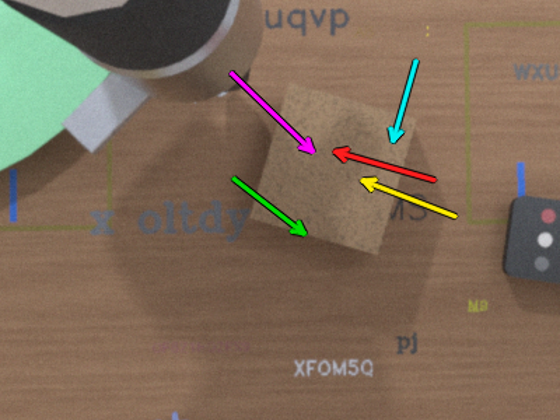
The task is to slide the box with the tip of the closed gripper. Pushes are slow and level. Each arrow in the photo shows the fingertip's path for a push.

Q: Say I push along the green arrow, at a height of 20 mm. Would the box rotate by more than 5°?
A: Yes
